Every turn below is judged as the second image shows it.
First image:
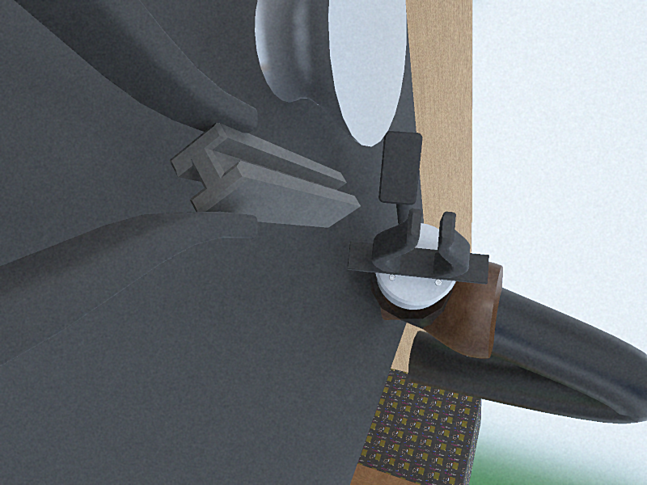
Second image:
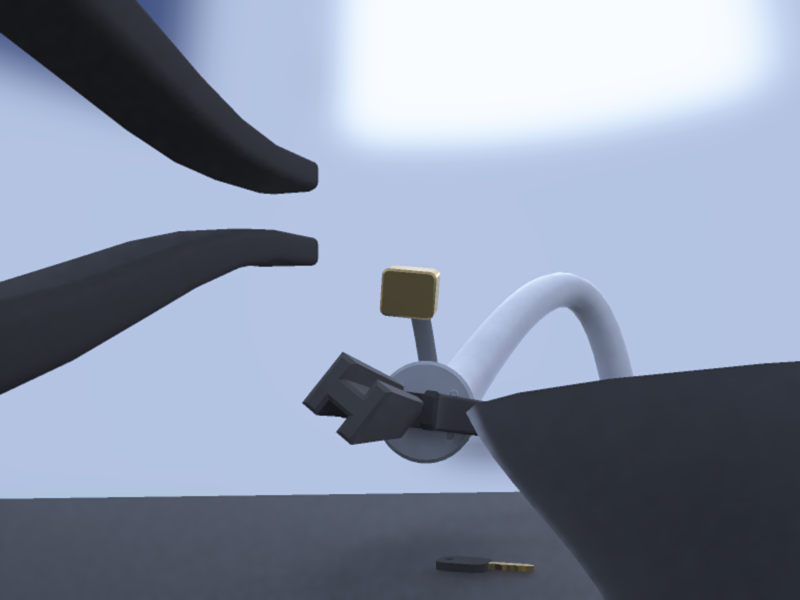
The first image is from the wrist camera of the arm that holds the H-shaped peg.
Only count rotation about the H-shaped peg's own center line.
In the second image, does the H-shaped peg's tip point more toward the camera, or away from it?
toward
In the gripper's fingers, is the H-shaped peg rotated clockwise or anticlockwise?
clockwise
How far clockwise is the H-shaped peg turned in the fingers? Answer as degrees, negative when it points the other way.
31
